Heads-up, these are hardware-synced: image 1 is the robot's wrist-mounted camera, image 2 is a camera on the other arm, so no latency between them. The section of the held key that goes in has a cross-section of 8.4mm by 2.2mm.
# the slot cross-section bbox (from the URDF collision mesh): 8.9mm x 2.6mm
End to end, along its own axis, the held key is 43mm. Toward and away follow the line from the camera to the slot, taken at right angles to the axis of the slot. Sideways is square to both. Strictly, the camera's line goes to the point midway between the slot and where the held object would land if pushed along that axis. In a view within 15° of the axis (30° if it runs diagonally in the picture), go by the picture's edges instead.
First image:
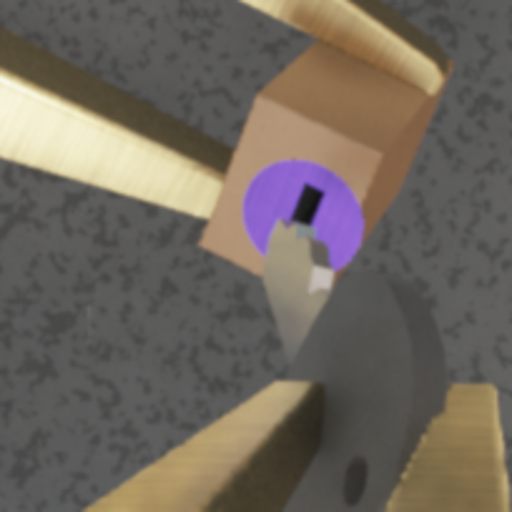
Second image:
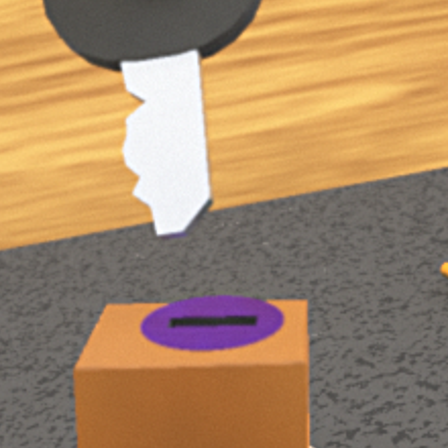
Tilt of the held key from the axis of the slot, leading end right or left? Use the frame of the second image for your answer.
Right

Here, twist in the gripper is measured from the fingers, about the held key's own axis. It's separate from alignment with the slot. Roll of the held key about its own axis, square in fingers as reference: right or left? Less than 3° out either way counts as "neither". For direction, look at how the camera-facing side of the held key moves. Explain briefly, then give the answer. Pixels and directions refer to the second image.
Across its leading end, its midline runs from x=160, y=237 to x=185, y=233
Square in the fingers, that would run from x=160, y=235 to x=184, y=235
So it's rolled about 32° left
Final answer: Left

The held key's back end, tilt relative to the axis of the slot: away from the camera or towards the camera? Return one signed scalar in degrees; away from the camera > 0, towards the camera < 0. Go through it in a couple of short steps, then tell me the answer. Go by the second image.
If it were straight, the held key would be seen about 73° from end-on
It's seen about 106° from end-on
Its back end leans 106 - 73 = 33° away from the camera, so its leading end points towards the camera
Final answer: 33

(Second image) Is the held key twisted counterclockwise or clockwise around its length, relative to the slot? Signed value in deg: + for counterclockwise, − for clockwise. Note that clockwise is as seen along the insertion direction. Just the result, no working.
-6
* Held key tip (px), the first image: x=283, y=229
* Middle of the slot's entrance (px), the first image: x=302, y=218
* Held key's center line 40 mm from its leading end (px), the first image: x=377, y=496
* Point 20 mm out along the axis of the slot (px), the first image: x=226, y=310
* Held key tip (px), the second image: x=172, y=235
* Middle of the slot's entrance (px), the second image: x=213, y=321
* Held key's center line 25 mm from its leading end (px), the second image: x=156, y=12
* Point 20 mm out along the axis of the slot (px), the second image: x=207, y=128
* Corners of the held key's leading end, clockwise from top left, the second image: x=157, y=234, x=182, y=230, x=187, y=236, x=163, y=240
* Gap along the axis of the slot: 9.1 mm
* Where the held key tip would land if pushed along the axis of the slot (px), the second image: x=175, y=322
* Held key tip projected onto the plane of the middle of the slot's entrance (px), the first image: x=315, y=192

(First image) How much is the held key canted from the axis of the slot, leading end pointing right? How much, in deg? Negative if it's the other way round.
-30

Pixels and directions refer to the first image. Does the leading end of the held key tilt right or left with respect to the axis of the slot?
Left
